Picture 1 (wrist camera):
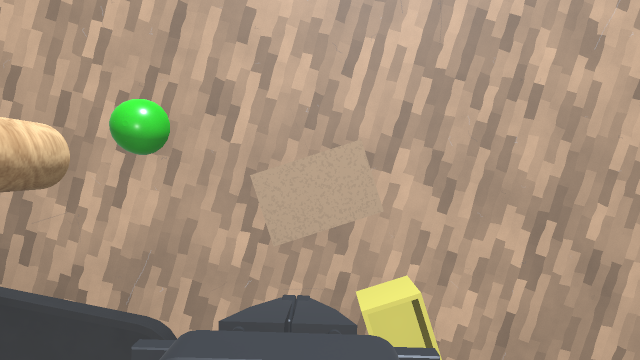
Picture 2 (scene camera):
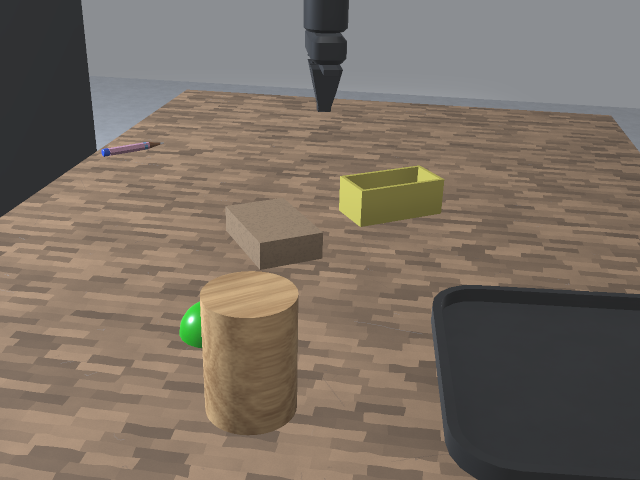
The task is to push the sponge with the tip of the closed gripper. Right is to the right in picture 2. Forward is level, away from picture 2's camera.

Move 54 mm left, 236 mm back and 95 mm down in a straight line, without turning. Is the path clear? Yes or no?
No
